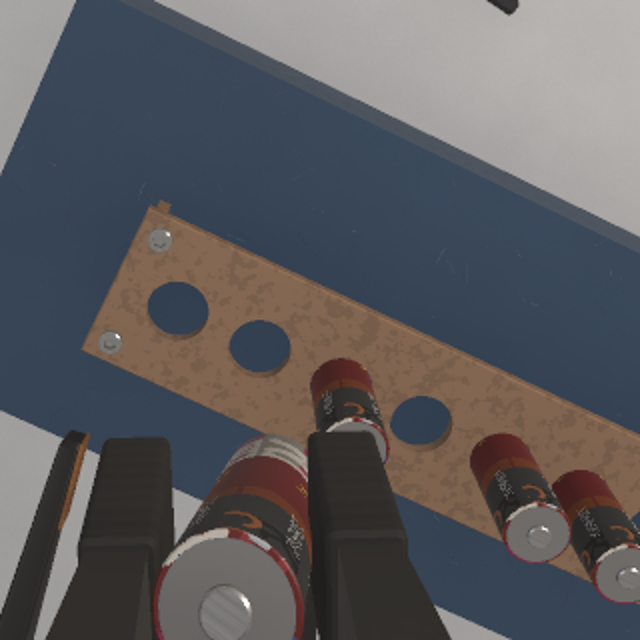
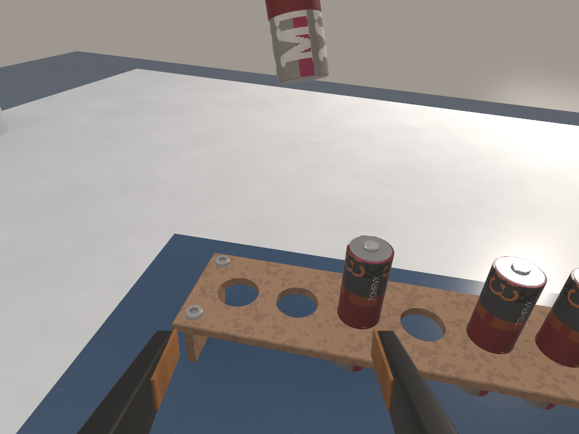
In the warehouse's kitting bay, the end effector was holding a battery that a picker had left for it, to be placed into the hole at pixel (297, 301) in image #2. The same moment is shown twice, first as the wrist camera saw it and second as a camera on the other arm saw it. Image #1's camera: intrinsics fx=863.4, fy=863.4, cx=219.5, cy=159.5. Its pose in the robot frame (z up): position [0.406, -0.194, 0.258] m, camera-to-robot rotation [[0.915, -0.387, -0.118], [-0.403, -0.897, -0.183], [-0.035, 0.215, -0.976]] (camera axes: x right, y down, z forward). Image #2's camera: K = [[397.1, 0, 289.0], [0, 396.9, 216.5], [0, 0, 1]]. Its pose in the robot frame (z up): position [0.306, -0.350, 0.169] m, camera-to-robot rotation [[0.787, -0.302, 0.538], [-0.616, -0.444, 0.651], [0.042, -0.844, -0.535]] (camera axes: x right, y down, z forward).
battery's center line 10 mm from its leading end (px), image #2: (298,41)
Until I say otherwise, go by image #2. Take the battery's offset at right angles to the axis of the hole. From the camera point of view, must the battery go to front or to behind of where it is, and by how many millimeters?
To front, 12 mm
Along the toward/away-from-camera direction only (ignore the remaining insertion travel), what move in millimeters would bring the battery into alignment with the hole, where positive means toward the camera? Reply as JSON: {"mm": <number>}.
{"mm": 12}
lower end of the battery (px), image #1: (273,483)
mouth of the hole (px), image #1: (259,349)
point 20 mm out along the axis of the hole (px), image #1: (260,390)
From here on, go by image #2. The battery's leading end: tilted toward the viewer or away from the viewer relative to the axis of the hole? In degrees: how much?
17° toward
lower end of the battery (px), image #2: (303,80)
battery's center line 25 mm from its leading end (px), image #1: (255,532)
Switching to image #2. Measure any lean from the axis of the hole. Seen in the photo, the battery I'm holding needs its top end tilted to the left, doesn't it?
No
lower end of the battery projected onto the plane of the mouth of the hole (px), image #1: (265,301)
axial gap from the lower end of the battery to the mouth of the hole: 72 mm
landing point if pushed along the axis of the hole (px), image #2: (291,279)
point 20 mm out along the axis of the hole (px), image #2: (300,256)
